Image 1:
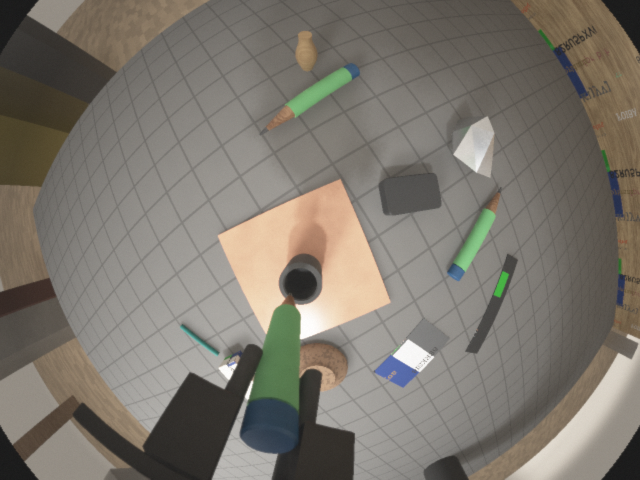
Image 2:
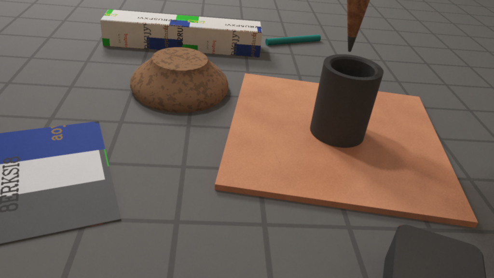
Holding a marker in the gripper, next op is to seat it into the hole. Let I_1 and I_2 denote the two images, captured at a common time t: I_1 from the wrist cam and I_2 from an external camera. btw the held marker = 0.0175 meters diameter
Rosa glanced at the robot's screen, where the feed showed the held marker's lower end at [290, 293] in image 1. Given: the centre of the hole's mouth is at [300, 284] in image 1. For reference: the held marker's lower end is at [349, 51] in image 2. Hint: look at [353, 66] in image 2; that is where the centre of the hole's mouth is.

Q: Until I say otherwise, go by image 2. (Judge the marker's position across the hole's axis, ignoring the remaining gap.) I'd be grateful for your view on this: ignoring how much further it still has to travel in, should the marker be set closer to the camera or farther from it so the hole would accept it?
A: closer
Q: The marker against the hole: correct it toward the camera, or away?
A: toward the camera
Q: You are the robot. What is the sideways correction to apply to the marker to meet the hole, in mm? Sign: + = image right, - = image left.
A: +4.2 mm
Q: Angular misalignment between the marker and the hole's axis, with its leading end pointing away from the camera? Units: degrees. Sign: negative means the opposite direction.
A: 2.3
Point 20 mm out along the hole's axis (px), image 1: [298, 292]
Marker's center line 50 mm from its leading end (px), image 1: [285, 327]
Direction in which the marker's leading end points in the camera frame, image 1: [-0.06, -0.15, 0.99]
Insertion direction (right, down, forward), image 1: [0.00, -0.09, 1.00]
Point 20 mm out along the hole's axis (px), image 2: [362, 32]
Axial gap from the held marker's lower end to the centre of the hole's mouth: 0.52 cm
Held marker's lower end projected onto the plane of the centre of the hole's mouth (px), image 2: [347, 59]
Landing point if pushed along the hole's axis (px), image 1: [291, 291]
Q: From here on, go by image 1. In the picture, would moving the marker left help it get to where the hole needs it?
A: No
